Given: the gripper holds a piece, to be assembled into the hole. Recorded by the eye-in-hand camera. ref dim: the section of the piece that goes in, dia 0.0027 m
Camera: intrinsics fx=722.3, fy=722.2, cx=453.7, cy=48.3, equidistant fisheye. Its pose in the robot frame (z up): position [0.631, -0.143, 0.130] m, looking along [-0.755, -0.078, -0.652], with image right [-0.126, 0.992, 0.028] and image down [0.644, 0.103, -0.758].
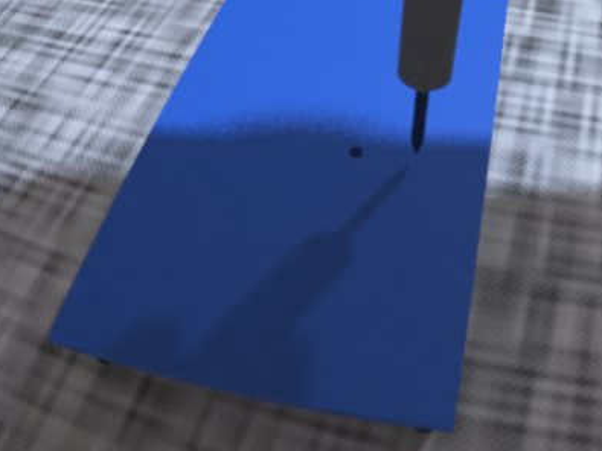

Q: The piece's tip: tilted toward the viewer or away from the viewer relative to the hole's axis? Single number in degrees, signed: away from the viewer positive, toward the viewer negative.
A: -3

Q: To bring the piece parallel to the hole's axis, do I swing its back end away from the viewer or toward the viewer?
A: toward

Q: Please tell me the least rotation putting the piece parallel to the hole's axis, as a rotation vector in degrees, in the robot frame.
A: [4, 4, 0]

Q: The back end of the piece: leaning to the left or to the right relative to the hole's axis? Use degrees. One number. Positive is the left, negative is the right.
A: -5

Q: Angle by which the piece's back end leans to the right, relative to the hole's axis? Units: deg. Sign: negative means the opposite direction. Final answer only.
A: +5

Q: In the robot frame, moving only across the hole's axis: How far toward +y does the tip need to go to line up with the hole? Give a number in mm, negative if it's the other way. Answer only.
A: -12.9
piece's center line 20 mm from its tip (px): (423, 81)
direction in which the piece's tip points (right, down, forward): [-0.11, 0.79, 0.60]

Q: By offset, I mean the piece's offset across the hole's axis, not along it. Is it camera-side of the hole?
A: Yes.
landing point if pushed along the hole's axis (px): (415, 159)
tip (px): (415, 154)

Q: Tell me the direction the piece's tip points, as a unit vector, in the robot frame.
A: [0.07, -0.08, -0.99]
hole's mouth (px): (355, 151)
